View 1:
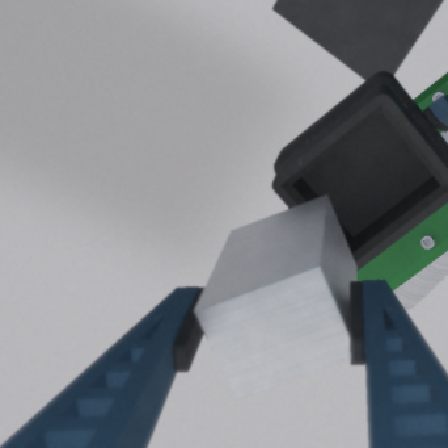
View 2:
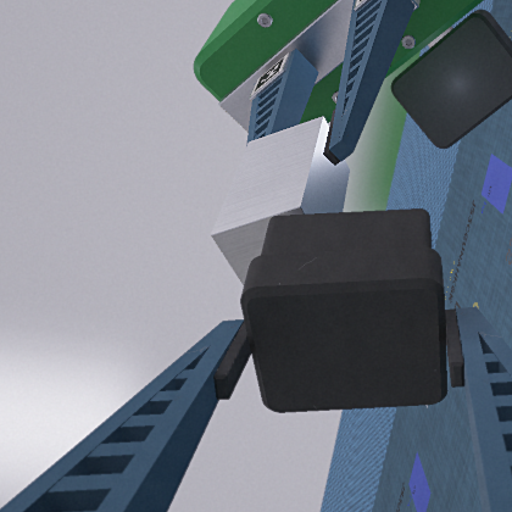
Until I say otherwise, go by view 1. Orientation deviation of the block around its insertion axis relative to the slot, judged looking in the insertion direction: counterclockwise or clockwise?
clockwise
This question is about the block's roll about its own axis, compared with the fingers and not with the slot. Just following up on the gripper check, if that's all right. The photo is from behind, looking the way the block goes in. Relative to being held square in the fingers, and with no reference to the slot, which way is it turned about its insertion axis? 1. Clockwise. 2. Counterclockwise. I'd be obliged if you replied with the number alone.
2
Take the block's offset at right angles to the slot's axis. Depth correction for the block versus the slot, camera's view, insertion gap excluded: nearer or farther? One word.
nearer
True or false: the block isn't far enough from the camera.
False
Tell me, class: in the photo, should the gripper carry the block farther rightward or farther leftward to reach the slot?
It should carry it farther rightward.
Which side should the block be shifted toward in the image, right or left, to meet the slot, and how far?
Right, 11.9 mm
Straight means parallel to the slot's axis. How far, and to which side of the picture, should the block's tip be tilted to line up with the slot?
2.0° to the right
